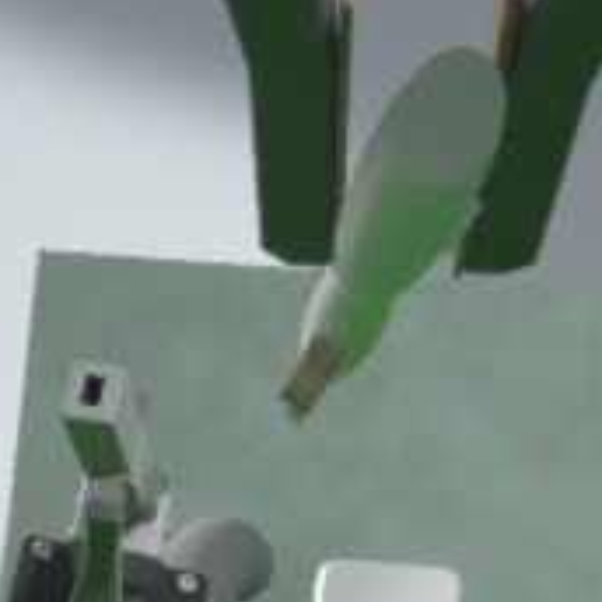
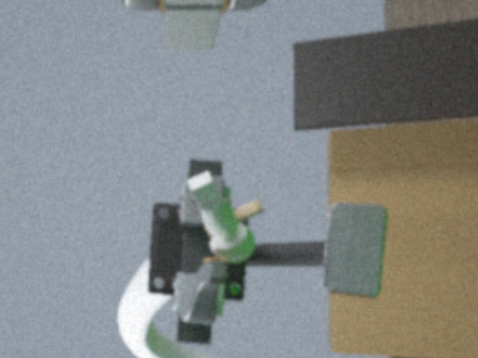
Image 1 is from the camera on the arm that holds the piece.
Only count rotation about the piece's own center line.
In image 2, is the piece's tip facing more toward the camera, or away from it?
toward

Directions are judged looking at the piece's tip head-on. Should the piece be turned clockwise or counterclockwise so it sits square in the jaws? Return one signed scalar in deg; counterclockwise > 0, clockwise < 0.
-28
